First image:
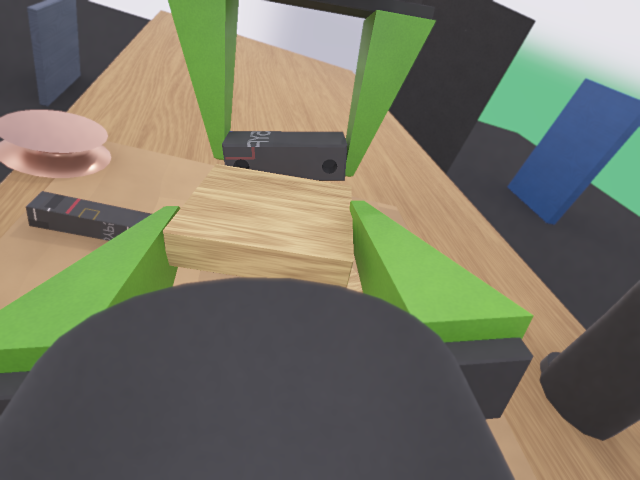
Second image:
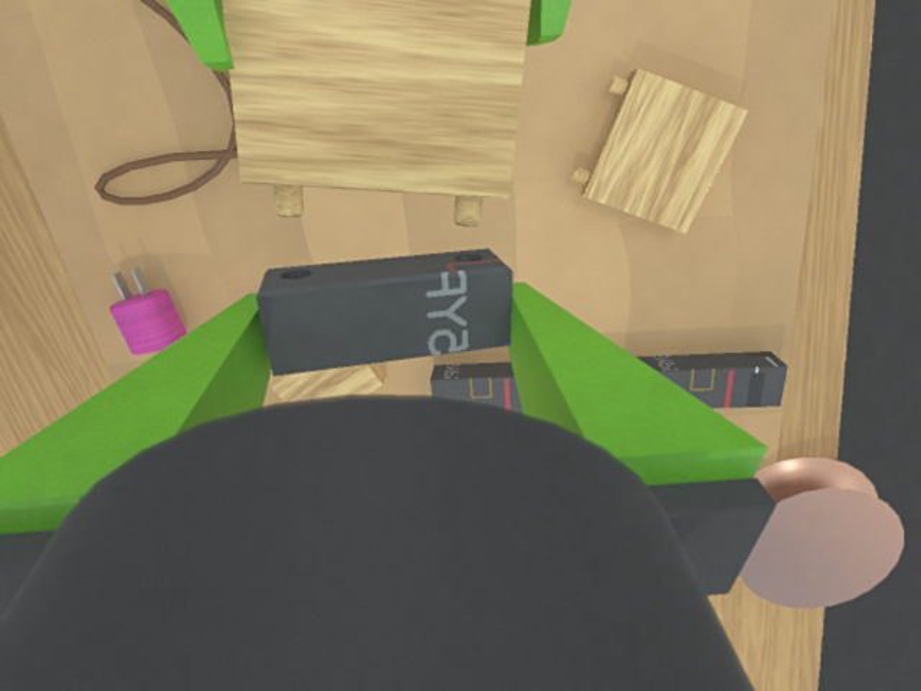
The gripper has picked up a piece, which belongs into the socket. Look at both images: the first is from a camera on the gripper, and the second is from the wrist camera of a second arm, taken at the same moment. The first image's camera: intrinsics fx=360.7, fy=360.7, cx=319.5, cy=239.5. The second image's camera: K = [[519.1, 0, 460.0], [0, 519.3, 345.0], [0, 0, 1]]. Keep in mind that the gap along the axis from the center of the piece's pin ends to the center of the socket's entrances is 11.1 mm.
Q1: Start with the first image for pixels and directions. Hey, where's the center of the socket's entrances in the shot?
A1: (285, 166)

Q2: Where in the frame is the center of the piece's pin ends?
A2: (285, 181)

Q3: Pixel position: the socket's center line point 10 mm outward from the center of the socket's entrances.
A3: (285, 174)

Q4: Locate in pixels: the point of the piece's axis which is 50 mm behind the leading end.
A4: (266, 238)

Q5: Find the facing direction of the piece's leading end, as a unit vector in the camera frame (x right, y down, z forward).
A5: [0.06, -0.55, 0.83]

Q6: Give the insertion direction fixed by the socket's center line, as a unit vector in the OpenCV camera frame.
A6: [-0.05, -0.56, 0.83]

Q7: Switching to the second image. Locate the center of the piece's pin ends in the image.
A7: (380, 219)

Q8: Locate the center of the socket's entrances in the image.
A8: (385, 266)

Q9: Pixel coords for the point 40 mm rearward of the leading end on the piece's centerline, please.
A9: (381, 35)

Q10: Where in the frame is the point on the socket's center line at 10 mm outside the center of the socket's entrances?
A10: (381, 226)

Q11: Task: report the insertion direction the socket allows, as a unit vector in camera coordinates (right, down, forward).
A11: [0.03, 0.90, 0.44]

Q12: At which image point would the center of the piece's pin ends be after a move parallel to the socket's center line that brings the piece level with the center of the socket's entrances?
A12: (384, 262)

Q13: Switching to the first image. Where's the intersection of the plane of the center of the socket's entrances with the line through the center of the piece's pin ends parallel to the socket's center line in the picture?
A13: (286, 172)

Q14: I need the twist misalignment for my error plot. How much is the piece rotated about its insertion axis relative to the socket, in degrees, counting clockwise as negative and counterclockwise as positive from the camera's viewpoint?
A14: -7°

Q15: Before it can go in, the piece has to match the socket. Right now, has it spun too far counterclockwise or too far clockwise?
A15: clockwise

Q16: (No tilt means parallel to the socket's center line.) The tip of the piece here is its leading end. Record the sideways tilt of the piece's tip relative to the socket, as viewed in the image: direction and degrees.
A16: Right, 6°

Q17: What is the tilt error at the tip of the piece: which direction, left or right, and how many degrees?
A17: Right, 6°

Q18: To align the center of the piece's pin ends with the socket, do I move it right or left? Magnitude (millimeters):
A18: Left, 0.3 mm

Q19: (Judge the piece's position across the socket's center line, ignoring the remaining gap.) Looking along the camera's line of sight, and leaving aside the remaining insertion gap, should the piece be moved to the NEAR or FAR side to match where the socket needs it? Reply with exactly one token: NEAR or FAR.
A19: NEAR

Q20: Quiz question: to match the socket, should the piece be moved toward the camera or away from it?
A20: Toward it

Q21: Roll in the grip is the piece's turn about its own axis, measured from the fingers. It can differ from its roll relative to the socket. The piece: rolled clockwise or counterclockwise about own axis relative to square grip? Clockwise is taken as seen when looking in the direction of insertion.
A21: Clockwise
